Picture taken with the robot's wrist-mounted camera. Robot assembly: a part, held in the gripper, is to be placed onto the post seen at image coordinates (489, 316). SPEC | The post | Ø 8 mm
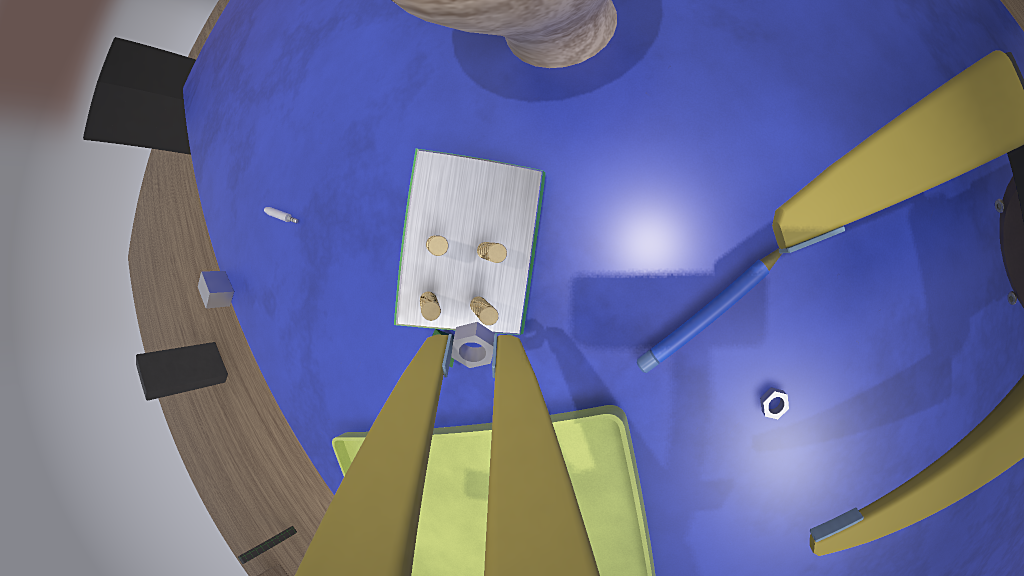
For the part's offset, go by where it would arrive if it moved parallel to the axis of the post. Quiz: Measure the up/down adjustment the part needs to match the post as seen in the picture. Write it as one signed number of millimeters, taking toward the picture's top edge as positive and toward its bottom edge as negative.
+1.2 mm
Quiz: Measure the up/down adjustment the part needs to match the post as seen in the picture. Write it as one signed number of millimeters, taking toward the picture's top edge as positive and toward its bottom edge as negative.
+1.2 mm
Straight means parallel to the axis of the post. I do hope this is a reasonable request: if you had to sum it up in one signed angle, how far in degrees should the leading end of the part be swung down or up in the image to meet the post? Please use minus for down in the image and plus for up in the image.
-26°
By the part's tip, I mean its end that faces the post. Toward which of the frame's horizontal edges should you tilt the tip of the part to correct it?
Toward the bottom edge
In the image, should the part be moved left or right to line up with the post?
Right
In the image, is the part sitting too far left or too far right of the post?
Left
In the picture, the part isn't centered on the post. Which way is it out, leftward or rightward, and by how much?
Leftward, 10.3 mm
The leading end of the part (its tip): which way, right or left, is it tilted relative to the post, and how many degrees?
Right, 14°
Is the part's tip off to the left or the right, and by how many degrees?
The right, 14°
